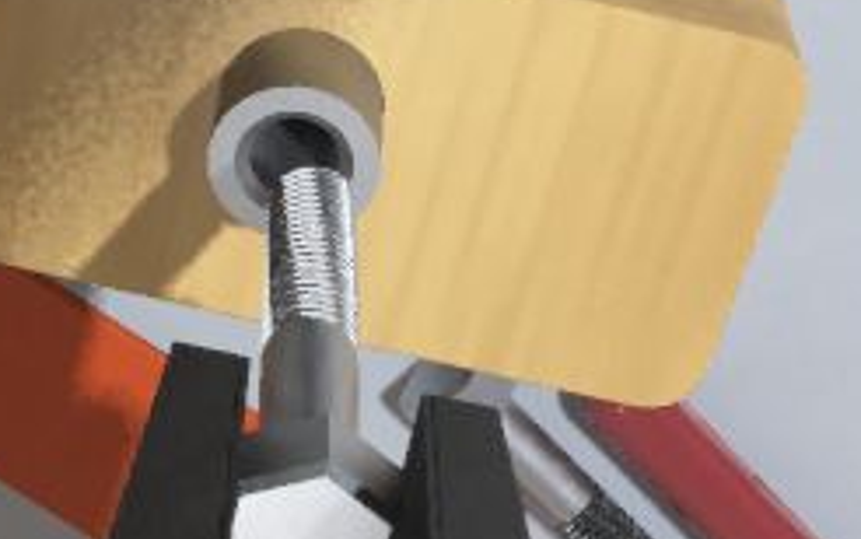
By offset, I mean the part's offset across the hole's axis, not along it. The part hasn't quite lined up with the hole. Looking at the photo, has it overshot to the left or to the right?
It has overshot to the right.
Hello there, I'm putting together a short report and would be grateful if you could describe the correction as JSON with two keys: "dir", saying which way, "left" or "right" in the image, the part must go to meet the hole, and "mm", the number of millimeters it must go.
{"dir": "left", "mm": 2.1}
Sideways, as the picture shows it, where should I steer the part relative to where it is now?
Further left
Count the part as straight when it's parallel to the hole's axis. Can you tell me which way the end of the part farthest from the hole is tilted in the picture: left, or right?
Right
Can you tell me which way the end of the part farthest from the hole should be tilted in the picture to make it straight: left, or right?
Left
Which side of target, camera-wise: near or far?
Near.
